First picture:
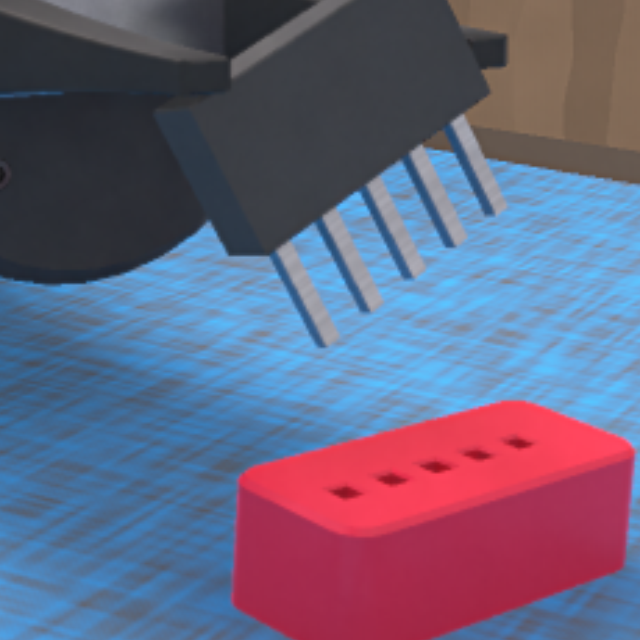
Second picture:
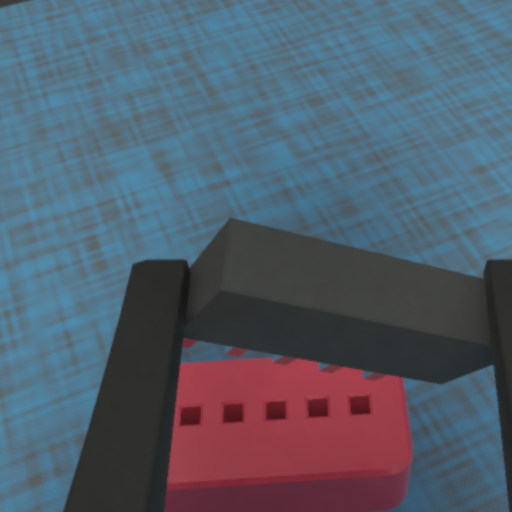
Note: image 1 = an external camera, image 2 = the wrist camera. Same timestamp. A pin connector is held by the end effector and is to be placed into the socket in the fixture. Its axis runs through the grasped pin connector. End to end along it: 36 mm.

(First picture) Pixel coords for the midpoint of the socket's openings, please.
(436, 464)

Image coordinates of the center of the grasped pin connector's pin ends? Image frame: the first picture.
(415, 274)

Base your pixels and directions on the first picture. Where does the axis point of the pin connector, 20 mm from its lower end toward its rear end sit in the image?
(348, 142)

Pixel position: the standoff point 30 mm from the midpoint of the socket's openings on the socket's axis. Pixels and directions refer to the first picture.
(453, 247)

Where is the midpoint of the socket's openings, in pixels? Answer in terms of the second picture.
(275, 409)

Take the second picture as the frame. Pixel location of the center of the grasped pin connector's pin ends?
(280, 356)

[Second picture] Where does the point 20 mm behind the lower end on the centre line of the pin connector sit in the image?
(331, 323)

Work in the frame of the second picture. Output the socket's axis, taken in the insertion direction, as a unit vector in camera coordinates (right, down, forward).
[0.01, 0.66, 0.75]

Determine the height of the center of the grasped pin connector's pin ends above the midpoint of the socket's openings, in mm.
25.6

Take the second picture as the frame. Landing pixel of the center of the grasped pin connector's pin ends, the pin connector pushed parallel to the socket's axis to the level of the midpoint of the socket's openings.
(288, 429)

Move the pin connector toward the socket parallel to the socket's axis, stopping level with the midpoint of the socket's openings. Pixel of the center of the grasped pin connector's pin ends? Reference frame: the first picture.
(401, 458)

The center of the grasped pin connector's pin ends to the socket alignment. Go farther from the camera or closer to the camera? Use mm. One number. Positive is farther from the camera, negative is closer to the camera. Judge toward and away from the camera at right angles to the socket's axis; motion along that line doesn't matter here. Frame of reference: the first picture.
-1.3

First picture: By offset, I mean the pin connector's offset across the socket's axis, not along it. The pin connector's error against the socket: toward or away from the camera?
Away

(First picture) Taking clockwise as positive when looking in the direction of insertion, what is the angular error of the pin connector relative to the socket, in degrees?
3.8°

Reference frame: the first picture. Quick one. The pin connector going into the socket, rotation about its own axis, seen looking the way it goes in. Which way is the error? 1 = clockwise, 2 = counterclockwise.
1

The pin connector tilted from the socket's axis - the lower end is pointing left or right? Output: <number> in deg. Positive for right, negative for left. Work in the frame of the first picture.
29.2

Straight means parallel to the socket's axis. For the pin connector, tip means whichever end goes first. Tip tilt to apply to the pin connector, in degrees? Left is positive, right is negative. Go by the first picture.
+29.2°

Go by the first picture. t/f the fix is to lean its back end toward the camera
false

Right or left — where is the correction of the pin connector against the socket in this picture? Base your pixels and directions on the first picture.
Right

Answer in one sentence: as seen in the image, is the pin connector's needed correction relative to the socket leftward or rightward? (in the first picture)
Its needed correction is rightward.

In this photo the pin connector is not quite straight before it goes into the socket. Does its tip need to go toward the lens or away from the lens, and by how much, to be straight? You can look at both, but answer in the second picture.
Toward the lens, 20.4°

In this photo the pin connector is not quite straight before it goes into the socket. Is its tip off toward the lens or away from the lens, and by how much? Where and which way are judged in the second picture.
Away from the lens, 20.4°

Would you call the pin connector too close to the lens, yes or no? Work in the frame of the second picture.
Yes

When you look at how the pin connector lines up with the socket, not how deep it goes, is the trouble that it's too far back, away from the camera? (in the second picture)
No
